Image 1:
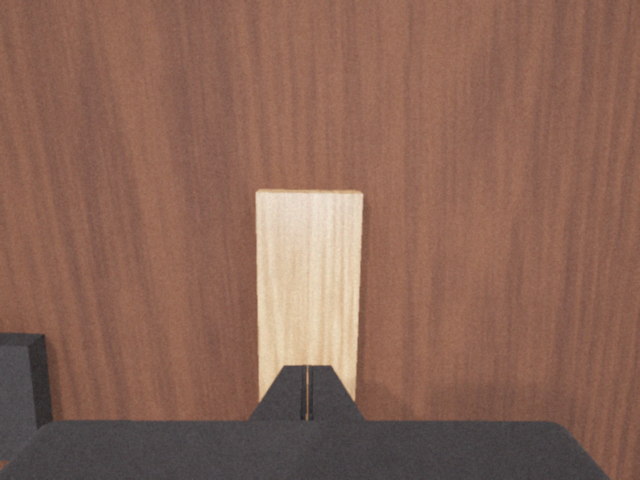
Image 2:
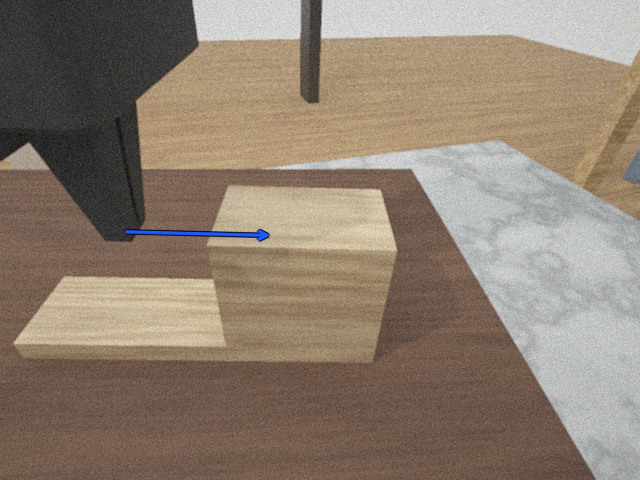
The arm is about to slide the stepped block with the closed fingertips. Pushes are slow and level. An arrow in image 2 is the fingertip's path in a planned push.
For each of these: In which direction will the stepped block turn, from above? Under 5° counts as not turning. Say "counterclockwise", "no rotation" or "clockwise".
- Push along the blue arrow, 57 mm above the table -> no rotation
